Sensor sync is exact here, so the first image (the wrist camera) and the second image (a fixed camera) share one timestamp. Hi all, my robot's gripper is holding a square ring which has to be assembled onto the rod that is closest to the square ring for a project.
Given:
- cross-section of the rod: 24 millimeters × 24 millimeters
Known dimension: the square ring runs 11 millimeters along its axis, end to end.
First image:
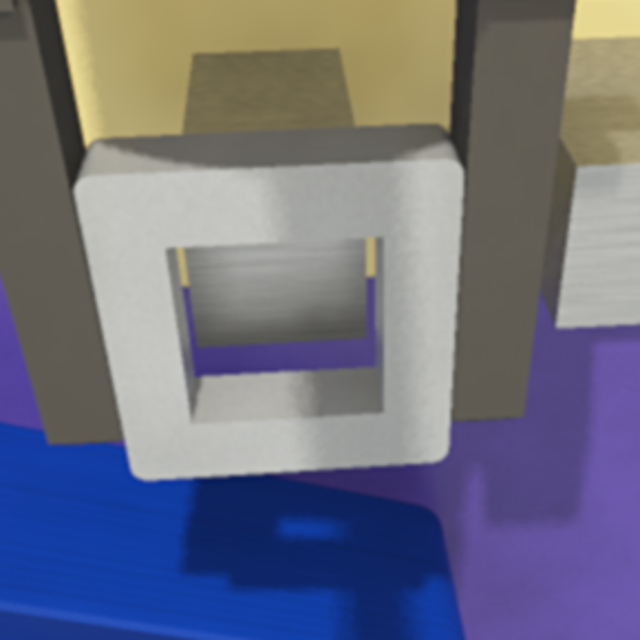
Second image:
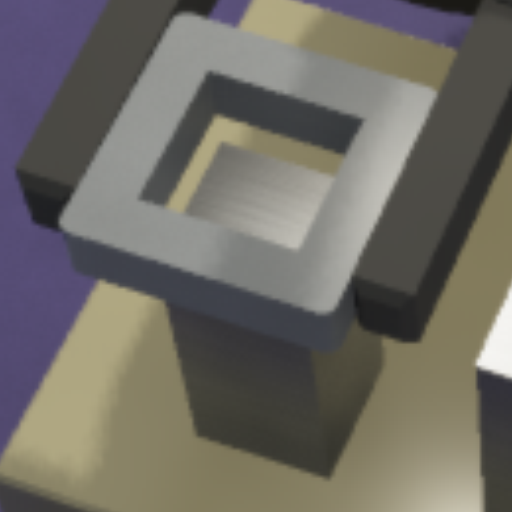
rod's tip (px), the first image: (276, 266)
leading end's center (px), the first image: (280, 291)
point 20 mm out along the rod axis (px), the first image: (279, 347)
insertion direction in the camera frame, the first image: [-0.08, -0.65, 0.75]
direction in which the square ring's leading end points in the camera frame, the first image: [-0.08, -0.65, 0.75]
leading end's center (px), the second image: (259, 202)
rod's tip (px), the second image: (262, 224)
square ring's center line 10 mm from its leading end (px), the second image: (252, 161)
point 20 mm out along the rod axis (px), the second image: (248, 144)
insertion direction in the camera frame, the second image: [-0.04, 0.47, 0.88]
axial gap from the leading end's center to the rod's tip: 6.3 mm
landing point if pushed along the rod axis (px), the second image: (263, 226)
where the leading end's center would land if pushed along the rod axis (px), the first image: (279, 268)

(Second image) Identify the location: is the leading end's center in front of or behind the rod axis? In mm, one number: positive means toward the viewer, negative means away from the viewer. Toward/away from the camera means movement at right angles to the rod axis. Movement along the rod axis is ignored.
+0.4

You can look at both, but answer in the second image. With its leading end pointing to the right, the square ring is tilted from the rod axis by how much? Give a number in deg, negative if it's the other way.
-0.2
